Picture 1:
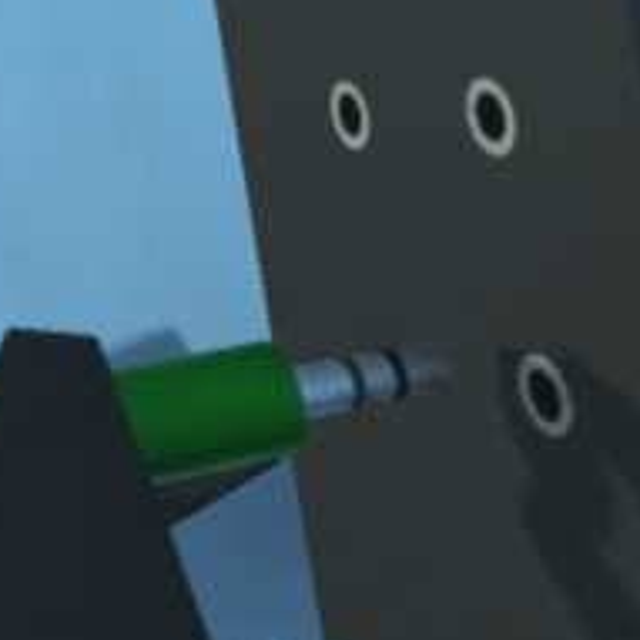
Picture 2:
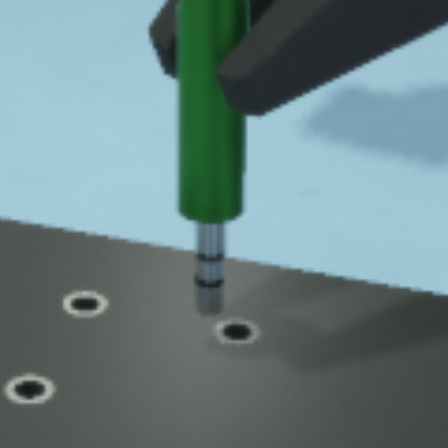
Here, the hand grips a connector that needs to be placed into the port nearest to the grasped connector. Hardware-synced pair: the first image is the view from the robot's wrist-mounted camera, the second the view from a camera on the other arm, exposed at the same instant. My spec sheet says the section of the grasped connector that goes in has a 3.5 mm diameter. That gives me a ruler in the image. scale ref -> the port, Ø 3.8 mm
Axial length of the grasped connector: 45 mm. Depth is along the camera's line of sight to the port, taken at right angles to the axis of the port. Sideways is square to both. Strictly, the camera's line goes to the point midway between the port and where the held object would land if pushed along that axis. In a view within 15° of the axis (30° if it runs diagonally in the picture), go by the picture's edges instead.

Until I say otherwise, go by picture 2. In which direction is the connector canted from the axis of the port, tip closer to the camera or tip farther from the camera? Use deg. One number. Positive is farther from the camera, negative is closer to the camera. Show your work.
If it were straight, the connector would be seen about 58° from end-on
It's seen about 59° from end-on
Its tail end leans 59 - 58 = 1° farther from the camera, so its tip points closer to the camera
Answer: -1
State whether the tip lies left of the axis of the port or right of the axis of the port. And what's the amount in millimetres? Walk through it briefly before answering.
Tip at (209,310), port at (236,332)
Gap along the axis ≈ 5.2 mm
Pushed straight in, it lands at (207,346)
Its miss has a component of 28.5 px left
Scale that way ≈ 8.13 px/mm
Offset = 28.5 / 8.13 = 3.5 mm
Answer: 3.5 mm left
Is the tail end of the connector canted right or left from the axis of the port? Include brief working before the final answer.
Tip at (209,310)
30 mm back along its center line: (212,80)
If it were straight, that would be at (220,82)
The difference has a component of 7.7 px left
At about 9.05 px/mm, that's 7.7 / 9.05 = 0.9 mm
Its tail end leans asin(0.9 / 30) = 2° that way, so its tip points right
Answer: left
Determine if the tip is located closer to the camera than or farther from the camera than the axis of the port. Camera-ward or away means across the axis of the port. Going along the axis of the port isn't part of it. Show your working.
Picture 2: tip at (209,310), port at (236,332)
Picture 1: tip at (443,364), port at (544,395)
Let g be the gap along the axis, d the offset away from picture 2's camera, and s the offset to the right in picture 2
s ≈ -3.5 mm
In picture 2 it looks 2.3 mm out along the axis: 0.84 g + 0.55 d + 0.01 s = 2.3
In picture 1 it looks 6.2 mm out along the axis: 0.83 g - 0.55 d + 0.02 s = 6.2
Solving: g = 5.2 mm, d = -3.6 mm
Answer: closer
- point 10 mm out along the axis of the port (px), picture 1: (427,424)
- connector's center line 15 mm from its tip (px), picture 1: (264,399)
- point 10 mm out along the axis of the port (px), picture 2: (240,262)
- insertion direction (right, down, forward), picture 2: [-0.01, 0.83, 0.55]
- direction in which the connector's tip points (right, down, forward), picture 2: [0.01, 0.84, 0.54]
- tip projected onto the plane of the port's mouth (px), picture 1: (501,350)
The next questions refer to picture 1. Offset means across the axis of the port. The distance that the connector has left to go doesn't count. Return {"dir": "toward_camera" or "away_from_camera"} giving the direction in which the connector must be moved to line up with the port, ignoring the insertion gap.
{"dir": "toward_camera"}
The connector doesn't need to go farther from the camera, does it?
No, it doesn't.
